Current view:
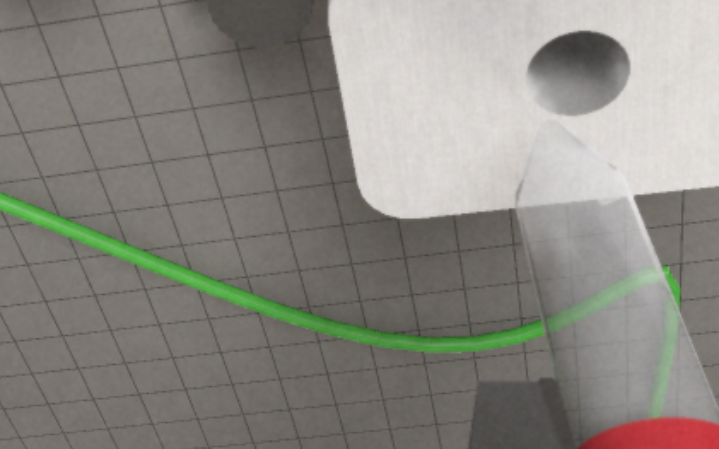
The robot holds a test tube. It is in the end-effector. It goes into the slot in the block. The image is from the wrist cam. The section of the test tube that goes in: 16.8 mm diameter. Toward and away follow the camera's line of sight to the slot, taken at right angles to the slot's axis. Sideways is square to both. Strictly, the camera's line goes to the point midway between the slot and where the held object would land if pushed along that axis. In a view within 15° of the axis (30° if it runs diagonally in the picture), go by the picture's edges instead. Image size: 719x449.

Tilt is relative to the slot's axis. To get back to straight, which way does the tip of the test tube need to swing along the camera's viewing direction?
Away from the camera
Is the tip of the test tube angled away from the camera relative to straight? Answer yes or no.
no
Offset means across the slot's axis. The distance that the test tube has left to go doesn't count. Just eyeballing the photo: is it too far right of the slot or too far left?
It's too far left.
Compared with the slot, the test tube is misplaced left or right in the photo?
Left
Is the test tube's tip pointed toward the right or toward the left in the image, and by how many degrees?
Toward the right, 2°
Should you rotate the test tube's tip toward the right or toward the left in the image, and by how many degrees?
Toward the left, 2°
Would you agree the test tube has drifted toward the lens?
No
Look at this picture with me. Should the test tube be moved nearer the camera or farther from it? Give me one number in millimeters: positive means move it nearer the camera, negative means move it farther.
+1.3 mm
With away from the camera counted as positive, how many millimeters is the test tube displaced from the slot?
1.3 mm
